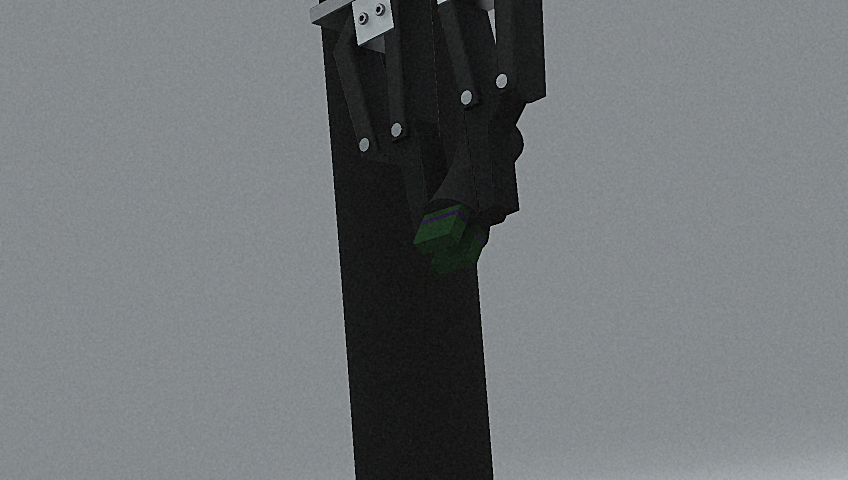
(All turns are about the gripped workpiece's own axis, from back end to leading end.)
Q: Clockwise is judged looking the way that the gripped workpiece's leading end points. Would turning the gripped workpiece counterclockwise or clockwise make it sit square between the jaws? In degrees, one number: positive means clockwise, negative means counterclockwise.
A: +5
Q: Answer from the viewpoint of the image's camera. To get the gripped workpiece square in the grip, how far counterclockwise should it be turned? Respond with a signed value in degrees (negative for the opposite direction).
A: +5
